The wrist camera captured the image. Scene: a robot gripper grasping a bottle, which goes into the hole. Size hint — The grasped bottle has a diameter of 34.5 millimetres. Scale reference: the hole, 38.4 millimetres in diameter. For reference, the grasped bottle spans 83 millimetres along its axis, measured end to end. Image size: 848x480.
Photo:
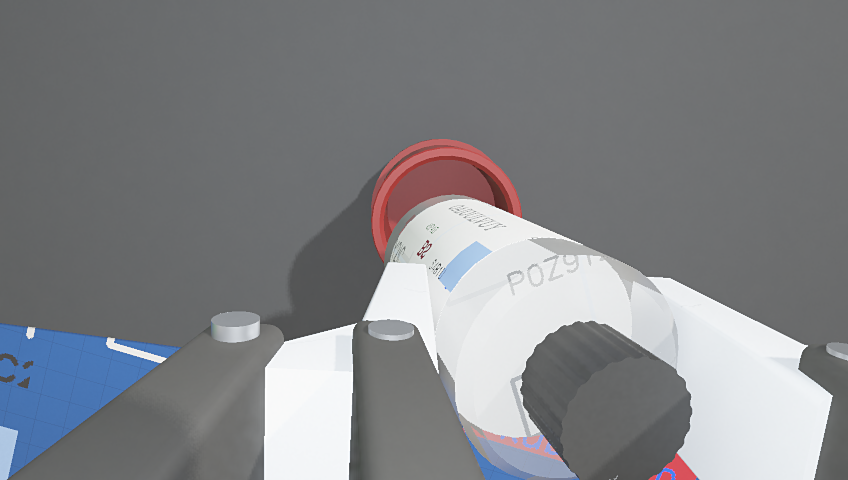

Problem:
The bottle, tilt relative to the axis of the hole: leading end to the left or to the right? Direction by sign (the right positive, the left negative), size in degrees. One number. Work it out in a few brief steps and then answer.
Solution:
Leading end at [448, 259]
50 mm back along its center line: [521, 327]
If it were straight, that would be at [469, 324]
The difference has a component of 53.6 px to the right
At about 5.75 px/mm, that's 53.6 / 5.75 = 9.3 mm
Its back end leans asin(9.3 / 50) = 11° that way, so its leading end points to the left
So: -11
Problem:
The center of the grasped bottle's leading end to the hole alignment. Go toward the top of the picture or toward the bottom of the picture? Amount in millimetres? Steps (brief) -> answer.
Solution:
Leading end at [448, 259], hole at [447, 223]
Gap along the axis ≈ 23.7 mm
Pushed straight in, it lands at [442, 241]
Its miss has a component of 17.7 px toward the bottom of the picture
Scale that way ≈ 3.24 px/mm
Offset = 17.7 / 3.24 = 5.5 mm
So: Up, 5.5 mm
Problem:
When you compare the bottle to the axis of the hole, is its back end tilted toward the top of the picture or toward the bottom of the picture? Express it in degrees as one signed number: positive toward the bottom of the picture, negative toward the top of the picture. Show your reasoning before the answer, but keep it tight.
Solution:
Leading end at [448, 259]
50 mm back along its center line: [521, 327]
If it were straight, that would be at [469, 324]
The difference has a component of 4.3 px toward the bottom of the picture
At about 5.5 px/mm, that's 4.3 / 5.5 = 0.8 mm
Its back end leans asin(0.8 / 50) = 1° that way, so its leading end points toward the top of the picture
So: 1
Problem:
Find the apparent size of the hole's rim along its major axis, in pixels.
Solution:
127 px
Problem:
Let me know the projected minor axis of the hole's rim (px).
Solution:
124 px
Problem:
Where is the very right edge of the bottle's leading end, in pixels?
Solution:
[503, 256]
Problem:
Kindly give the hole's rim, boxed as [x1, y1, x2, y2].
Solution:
[383, 160, 509, 284]
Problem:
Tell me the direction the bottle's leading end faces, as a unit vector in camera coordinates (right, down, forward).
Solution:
[-0.21, -0.20, 0.96]
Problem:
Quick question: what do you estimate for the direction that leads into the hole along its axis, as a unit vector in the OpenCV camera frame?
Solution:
[-0.03, -0.19, 0.98]
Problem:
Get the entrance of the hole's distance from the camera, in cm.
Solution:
16.6 cm
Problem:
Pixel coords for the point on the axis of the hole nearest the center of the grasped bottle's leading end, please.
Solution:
[453, 238]
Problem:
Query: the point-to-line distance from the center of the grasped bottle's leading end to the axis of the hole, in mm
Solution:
5.6 mm
